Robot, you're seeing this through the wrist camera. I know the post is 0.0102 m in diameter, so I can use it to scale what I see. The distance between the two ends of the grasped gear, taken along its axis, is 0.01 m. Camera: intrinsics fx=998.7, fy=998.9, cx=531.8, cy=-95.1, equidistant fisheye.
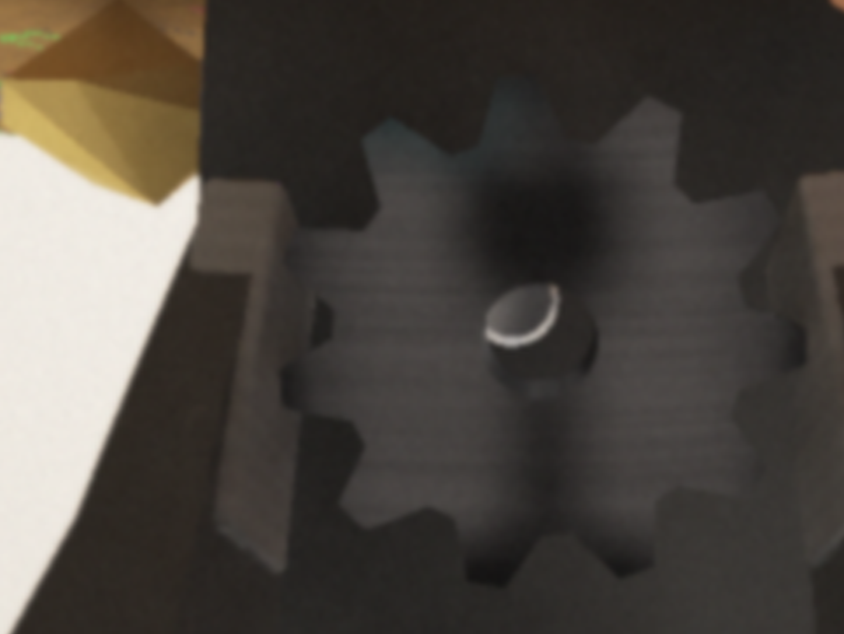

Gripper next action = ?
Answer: Tilt the grasped gear's back end 13.8° right, pivoting on its leading end. Shift the grasped gear 0.5 mm left and 2.1 mm up in the image. Then slide it straight on.

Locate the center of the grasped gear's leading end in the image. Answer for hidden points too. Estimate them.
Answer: (539, 329)

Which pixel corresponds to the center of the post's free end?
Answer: (514, 300)

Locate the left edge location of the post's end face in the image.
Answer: (476, 301)

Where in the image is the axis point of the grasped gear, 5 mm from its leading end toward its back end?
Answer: (539, 335)

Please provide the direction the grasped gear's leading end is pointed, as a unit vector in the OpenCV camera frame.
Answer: [0.01, 0.30, 0.95]

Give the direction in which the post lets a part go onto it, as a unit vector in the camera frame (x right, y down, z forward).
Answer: [-0.23, 0.29, 0.93]

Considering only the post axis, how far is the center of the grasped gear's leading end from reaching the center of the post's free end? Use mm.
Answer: Can't tell exactly when looking along the axis: about 4 to 17 mm. A side view would settle it.

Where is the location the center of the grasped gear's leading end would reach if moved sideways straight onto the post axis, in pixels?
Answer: (534, 309)
